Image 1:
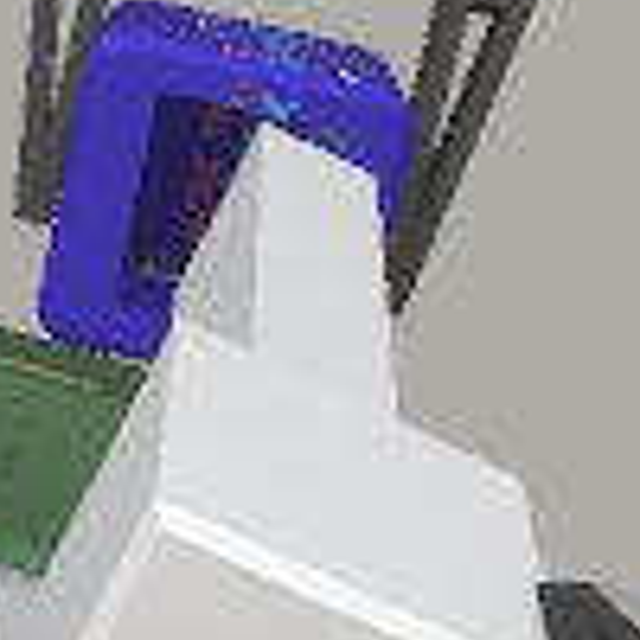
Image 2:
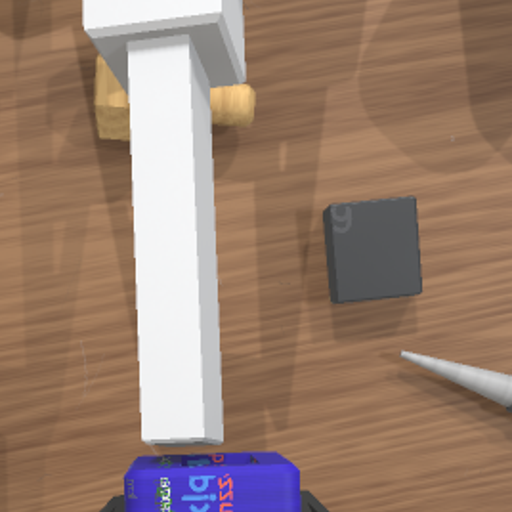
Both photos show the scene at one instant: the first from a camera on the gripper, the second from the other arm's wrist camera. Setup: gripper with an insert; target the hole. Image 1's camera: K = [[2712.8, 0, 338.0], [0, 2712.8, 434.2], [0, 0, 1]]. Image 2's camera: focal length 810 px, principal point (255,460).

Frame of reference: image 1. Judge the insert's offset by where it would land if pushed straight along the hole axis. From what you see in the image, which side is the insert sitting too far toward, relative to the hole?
The right
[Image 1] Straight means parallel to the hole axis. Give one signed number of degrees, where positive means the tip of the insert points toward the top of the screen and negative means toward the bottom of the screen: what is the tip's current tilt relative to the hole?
7
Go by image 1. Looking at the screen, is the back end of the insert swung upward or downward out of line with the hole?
downward
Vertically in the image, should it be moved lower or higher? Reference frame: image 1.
Higher
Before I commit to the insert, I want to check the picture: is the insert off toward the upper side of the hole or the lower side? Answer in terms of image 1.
It's off toward the lower side in the picture.
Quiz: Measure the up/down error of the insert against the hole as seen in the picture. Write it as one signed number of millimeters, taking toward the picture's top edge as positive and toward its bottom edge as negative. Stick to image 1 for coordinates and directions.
-1 mm
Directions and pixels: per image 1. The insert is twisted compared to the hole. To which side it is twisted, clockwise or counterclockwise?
Clockwise
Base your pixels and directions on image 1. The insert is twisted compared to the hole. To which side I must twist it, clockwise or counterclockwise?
Counterclockwise
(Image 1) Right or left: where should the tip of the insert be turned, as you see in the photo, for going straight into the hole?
left
